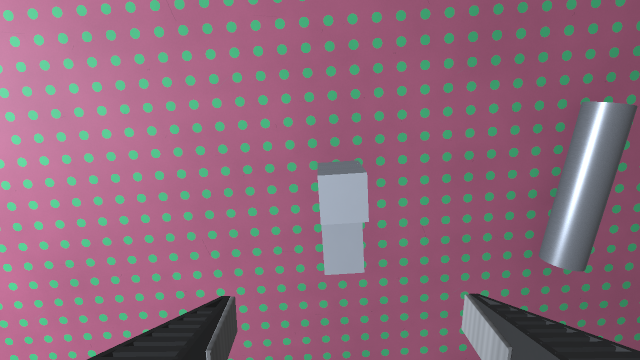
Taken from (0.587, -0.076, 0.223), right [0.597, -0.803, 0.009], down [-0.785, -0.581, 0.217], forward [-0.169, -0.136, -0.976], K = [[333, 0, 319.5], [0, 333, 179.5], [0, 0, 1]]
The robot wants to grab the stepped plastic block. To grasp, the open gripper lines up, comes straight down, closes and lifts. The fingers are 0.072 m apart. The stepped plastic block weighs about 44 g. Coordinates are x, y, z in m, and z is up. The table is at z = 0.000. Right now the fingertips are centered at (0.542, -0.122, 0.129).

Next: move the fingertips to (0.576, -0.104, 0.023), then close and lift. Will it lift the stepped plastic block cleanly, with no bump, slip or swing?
No

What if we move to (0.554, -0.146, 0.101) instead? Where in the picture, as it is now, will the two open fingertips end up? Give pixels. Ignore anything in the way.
(319, 280) and (498, 279)
